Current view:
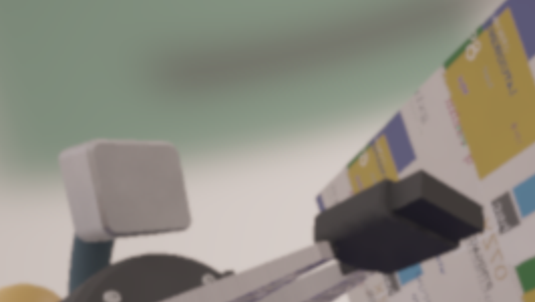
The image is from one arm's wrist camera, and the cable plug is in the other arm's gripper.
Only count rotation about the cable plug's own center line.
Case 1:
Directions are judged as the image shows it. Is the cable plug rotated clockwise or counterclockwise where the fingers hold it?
clockwise
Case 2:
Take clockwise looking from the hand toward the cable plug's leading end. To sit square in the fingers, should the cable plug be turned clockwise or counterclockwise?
clockwise
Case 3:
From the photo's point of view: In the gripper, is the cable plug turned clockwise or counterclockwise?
clockwise
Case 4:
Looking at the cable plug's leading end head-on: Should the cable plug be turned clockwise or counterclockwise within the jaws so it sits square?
counterclockwise
